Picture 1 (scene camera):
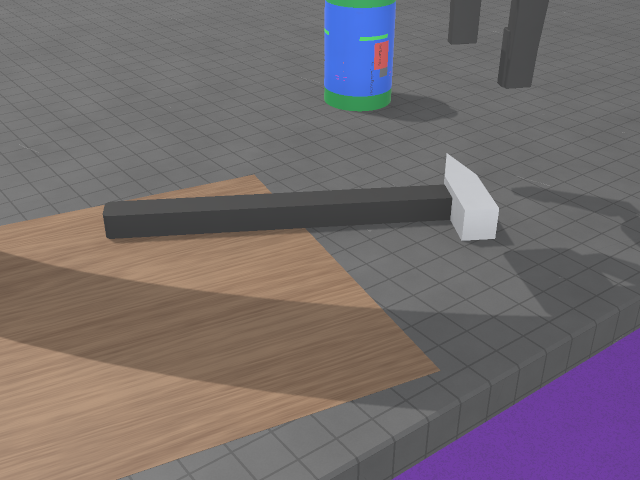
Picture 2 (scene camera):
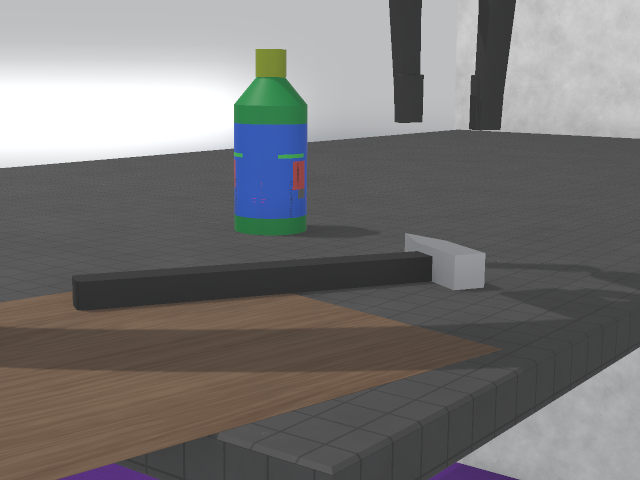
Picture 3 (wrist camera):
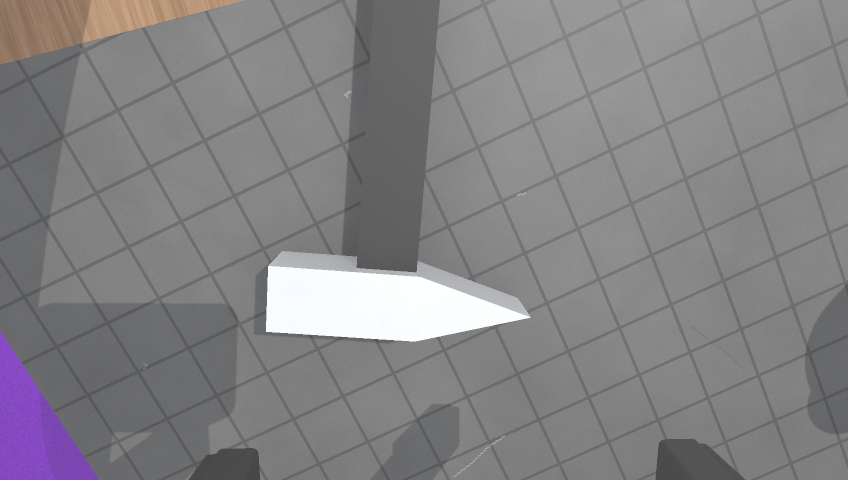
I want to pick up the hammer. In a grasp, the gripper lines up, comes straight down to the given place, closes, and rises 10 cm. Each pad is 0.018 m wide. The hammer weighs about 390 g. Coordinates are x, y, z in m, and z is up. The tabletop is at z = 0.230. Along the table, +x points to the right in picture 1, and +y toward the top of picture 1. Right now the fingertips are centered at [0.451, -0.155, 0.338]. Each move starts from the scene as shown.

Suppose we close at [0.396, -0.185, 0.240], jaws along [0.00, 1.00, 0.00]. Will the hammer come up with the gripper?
Yes

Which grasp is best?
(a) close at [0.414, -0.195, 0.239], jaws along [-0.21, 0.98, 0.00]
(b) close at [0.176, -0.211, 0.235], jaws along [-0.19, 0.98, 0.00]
(a)

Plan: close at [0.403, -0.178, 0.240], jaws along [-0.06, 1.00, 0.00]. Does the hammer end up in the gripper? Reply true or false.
true
